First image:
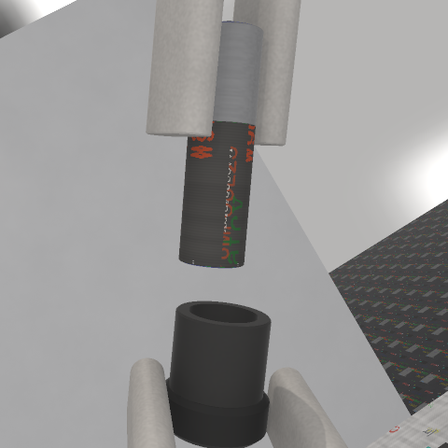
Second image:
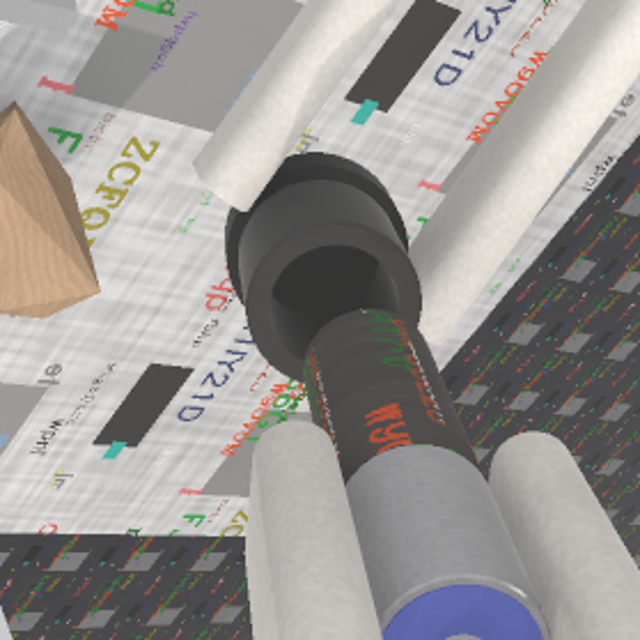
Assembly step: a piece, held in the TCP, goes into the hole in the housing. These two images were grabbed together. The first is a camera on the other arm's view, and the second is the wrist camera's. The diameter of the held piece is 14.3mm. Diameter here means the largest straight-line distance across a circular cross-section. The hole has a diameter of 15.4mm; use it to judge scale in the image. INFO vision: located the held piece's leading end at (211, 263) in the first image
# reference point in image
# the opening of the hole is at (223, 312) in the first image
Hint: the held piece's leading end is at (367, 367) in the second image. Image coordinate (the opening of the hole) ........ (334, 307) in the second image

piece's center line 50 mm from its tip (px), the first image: (229, 29)
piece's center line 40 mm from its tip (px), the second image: (435, 582)
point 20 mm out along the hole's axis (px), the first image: (232, 223)
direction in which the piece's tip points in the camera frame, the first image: [-0.06, 0.99, 0.09]
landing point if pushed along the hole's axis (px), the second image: (354, 329)

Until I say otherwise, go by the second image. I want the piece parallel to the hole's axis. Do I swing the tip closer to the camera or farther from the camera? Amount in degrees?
farther, 1°

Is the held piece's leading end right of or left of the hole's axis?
right

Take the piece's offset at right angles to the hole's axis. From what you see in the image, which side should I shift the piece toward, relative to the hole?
The left
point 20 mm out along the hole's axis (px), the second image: (357, 379)
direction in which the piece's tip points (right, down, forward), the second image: [-0.04, -0.25, 0.97]

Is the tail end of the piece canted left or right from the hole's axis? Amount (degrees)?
0°

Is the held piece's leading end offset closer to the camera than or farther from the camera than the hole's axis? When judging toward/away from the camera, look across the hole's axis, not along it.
farther

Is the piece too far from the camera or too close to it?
Too far from the camera, by 3.4 mm.
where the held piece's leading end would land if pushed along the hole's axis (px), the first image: (206, 310)
